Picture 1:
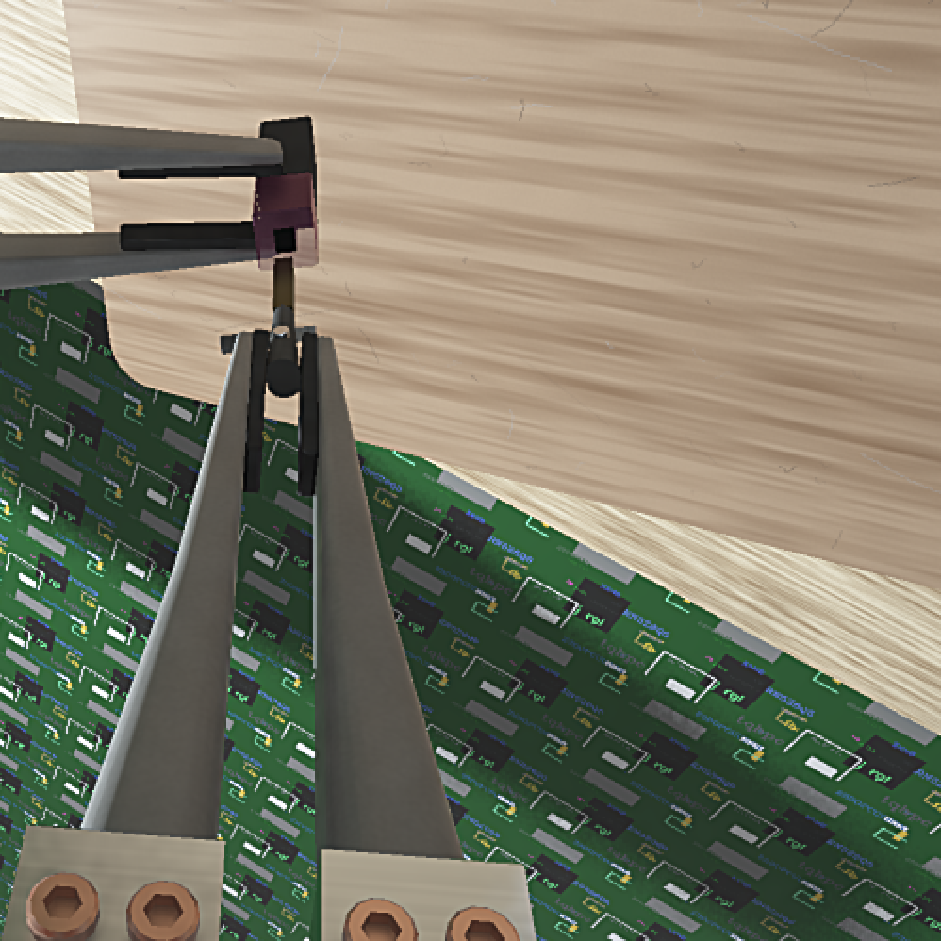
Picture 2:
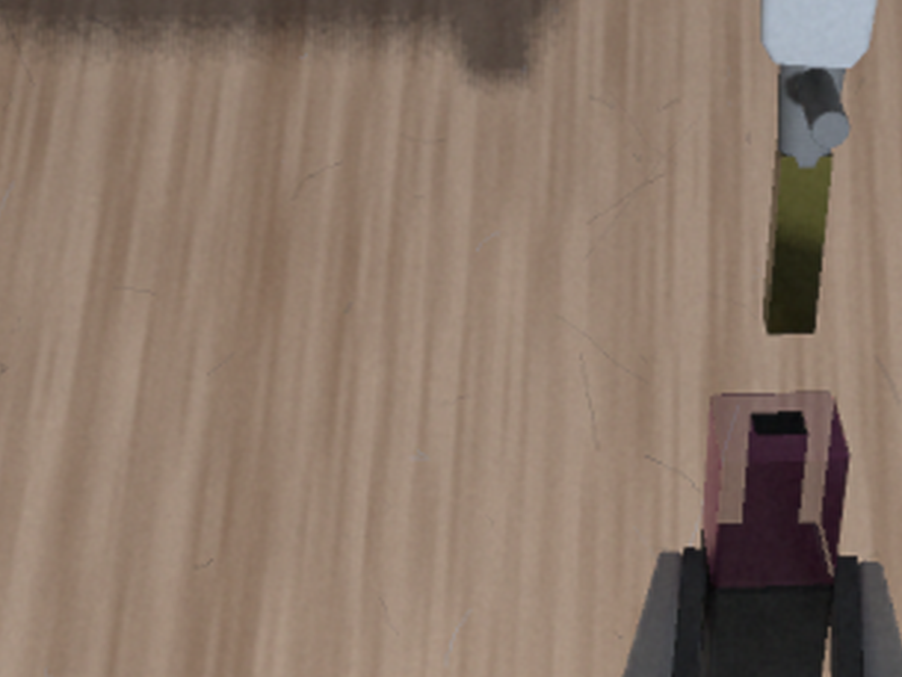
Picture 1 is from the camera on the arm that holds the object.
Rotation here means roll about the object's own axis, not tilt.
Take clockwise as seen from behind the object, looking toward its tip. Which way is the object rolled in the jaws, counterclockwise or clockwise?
counterclockwise
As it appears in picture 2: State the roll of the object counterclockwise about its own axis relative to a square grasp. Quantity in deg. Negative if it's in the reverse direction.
9.9
